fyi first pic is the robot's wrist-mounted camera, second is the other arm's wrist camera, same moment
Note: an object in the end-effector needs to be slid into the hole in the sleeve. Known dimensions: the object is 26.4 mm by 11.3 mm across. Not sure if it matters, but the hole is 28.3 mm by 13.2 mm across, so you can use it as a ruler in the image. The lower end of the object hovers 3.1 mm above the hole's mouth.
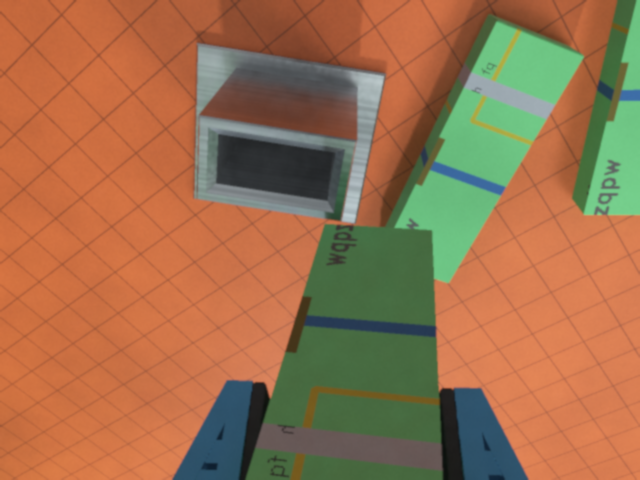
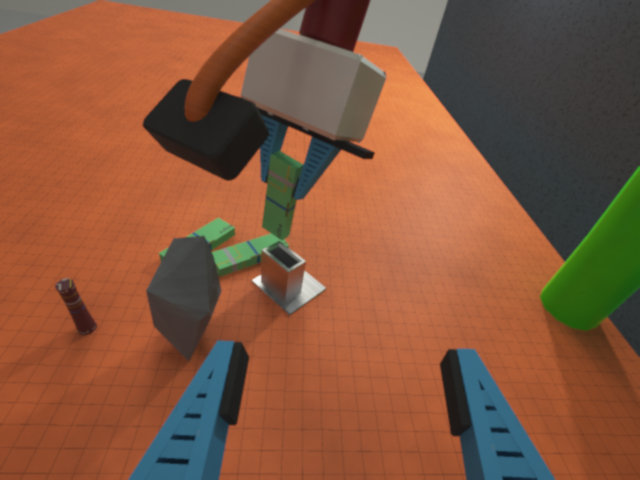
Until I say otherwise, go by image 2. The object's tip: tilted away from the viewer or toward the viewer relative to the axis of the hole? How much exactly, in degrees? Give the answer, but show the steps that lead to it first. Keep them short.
Tip at (275, 231)
50 mm back along its center line: (282, 190)
If it were straight, that would be at (278, 188)
The difference has a component of 1.9 px toward the viewer
At about 0.62 px/mm, that's 1.9 / 0.62 = 3.1 mm
Its tail end leans asin(3.1 / 50) = 4° that way, so its tip points away from the viewer
Answer: 4° away
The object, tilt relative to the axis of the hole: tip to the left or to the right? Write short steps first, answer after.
Tip at (275, 231)
50 mm back along its center line: (282, 190)
If it were straight, that would be at (278, 188)
The difference has a component of 4.0 px to the right
At about 1.14 px/mm, that's 4.0 / 1.14 = 3.5 mm
Its tail end leans asin(3.5 / 50) = 4° that way, so its tip points to the left
Answer: left
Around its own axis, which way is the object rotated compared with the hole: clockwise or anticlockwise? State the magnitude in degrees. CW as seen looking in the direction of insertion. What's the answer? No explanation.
9° anticlockwise
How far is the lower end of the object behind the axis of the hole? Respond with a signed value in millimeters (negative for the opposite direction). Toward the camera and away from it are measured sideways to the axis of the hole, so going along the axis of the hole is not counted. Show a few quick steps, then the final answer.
Image 2: tip at (275, 231), hole at (283, 255)
Image 1: tip at (376, 245), hole at (273, 171)
Let g be the gap along the axis, d the offset away from image 2's camera, and s the offset to the right in image 2
s ≈ -9.7 mm
In image 2 it looks 22.8 mm out along the axis: 0.73 g + 0.69 d + 0.01 s = 22.8
In image 1 it looks 30.4 mm across the axis (right is positive): 0.83 d - 0.55 s = 30.4
Solving: g = 2.8 mm, d = 30.2 mm
Answer: +30.2
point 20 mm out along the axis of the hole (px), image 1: (260, 210)
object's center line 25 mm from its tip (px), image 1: (369, 306)
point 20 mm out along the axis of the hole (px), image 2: (285, 239)
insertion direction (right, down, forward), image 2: [-0.14, 0.73, 0.67]
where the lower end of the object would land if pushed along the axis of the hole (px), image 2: (275, 233)
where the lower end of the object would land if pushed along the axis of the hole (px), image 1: (376, 239)
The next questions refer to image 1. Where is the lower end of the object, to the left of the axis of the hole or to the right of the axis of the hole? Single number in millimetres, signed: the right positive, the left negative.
+27.5
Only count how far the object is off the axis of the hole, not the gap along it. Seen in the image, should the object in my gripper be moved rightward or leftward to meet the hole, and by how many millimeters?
Leftward, 27.5 mm
